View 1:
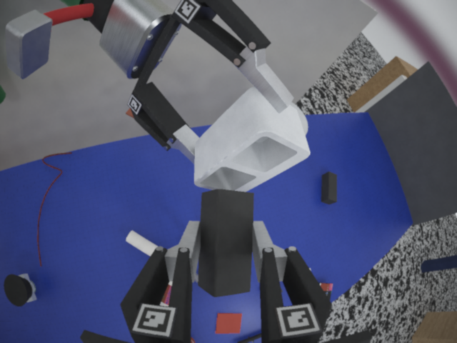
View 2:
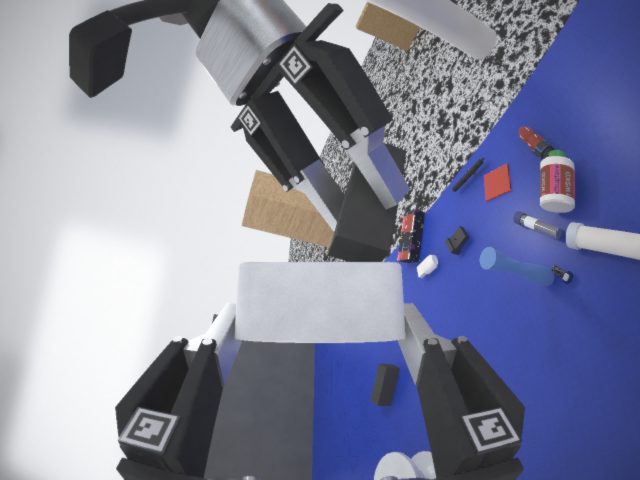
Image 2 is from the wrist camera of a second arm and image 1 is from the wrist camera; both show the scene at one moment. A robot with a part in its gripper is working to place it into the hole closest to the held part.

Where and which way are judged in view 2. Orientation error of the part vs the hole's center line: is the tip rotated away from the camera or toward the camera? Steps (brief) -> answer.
Tip at [356, 253]
30 mm back along its center line: [367, 211]
If it were straight, that would be at [354, 207]
The difference has a component of 2.4 px away from the camera
At about 0.69 px/mm, that's 2.4 / 0.69 = 3.5 mm
Its rear end leans asin(3.5 / 30) = 7° that way, so its tip points toward the camera
So: Toward

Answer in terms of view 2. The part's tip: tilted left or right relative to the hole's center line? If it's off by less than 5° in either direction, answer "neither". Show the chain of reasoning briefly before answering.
Tip at [356, 253]
30 mm back along its center line: [367, 211]
If it were straight, that would be at [354, 207]
The difference has a component of 12.1 px right
At about 1.59 px/mm, that's 12.1 / 1.59 = 7.6 mm
Its rear end leans asin(7.6 / 30) = 15° that way, so its tip points left
So: Left

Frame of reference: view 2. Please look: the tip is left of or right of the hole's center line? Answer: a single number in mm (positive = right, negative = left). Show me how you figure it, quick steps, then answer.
Tip at [356, 253], hole at [356, 272]
Gap along the axis ≈ 10.8 mm
Pushed straight in, it lands at [357, 271]
Its miss has a component of 1.6 px right
Scale that way ≈ 1.72 px/mm
Offset = 1.6 / 1.72 = 0.9 mm
So: 0.9

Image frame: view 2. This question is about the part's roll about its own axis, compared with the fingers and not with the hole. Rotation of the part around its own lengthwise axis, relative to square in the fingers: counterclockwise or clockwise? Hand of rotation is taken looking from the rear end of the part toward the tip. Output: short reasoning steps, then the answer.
Across its tip, its midline runs from [331, 245] to [382, 261]
Square in the fingers, that would run from [336, 241] to [375, 264]
So it's rolled about 29° clockwise
So: Clockwise

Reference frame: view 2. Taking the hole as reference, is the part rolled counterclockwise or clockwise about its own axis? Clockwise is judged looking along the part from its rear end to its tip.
Counterclockwise

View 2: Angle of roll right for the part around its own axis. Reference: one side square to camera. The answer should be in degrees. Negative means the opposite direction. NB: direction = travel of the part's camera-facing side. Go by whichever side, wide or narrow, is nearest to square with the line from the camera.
8

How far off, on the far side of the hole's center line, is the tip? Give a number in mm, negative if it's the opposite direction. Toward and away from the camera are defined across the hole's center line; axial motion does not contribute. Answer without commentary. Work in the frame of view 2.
-0.8
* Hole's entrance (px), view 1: [227, 180]
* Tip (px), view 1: [227, 192]
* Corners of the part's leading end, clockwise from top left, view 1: [200, 192], [218, 188], [255, 192], [233, 196]
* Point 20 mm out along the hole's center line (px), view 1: [229, 203]
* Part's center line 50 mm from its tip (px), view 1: [224, 256]
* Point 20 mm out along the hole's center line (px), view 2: [354, 239]
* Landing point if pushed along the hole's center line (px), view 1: [226, 180]

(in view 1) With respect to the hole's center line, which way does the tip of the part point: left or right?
Right

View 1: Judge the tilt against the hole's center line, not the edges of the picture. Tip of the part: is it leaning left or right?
Right.
